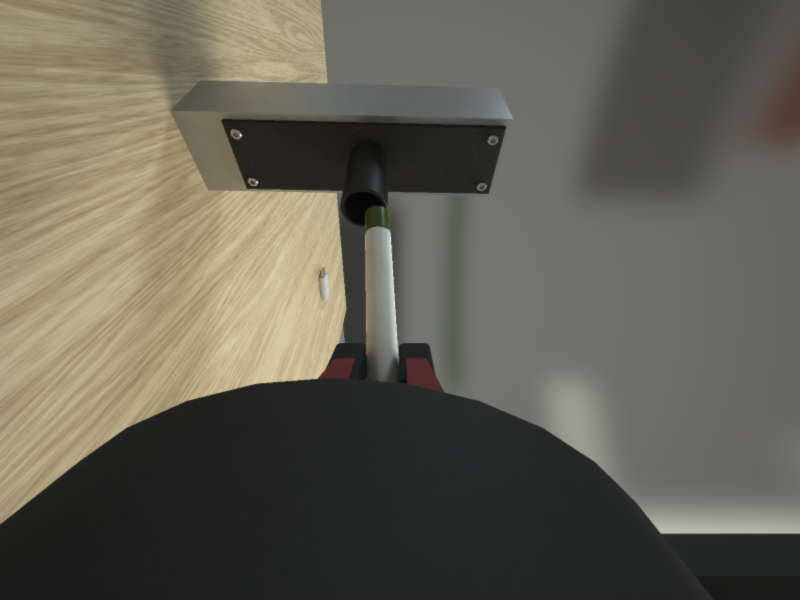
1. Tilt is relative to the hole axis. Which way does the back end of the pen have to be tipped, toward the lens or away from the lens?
Toward the lens

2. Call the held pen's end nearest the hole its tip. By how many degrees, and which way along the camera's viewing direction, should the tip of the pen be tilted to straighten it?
8° away from the camera

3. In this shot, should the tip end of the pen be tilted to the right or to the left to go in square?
It should be tilted to the right.

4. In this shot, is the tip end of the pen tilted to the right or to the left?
It's tilted to the left.

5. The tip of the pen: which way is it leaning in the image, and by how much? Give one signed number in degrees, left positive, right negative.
5°

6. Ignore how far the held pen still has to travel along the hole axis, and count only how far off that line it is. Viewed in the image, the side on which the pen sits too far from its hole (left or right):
Right

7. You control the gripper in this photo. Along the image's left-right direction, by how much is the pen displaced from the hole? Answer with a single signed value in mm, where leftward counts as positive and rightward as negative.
-6 mm

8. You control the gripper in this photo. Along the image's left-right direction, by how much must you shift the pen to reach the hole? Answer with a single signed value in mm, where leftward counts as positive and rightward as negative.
+6 mm

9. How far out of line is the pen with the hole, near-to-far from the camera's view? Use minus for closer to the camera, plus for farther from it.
-1 mm

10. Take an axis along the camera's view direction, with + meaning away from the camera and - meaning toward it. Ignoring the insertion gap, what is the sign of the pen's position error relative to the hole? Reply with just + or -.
-
